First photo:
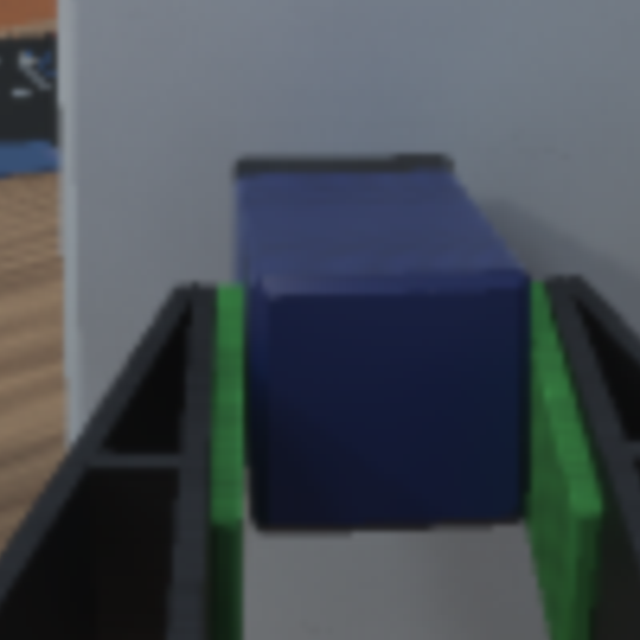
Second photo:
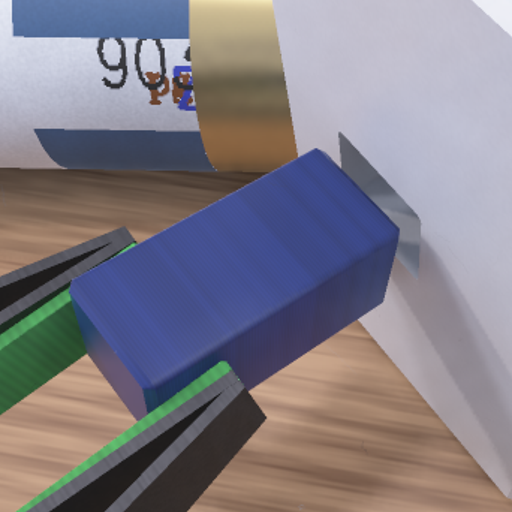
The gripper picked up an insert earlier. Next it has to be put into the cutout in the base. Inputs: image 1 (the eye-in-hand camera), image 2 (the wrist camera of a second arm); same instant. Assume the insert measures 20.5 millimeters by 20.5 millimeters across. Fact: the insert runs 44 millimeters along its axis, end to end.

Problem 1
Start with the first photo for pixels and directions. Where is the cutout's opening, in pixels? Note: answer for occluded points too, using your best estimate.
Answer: (343, 255)
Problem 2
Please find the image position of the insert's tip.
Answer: (345, 276)
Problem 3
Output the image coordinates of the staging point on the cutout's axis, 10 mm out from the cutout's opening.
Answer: (347, 297)
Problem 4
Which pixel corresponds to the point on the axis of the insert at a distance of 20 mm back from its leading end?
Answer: (364, 329)
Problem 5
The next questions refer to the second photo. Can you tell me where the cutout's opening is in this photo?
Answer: (379, 208)
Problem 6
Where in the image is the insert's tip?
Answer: (355, 224)
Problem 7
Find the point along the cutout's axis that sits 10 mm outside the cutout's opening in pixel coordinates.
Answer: (329, 241)
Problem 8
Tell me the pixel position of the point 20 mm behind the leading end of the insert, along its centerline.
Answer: (253, 285)
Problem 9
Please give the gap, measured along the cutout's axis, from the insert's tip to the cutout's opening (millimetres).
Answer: 4.9
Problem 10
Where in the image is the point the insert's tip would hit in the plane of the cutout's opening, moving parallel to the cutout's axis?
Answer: (379, 208)
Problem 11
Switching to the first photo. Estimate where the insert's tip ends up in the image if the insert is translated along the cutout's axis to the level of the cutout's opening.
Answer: (343, 256)
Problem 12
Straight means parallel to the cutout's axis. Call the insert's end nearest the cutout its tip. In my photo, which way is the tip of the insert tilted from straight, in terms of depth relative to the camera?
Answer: Away from the camera
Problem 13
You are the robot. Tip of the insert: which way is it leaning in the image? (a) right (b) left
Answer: b
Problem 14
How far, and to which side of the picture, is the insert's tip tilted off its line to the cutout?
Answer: 3° to the left
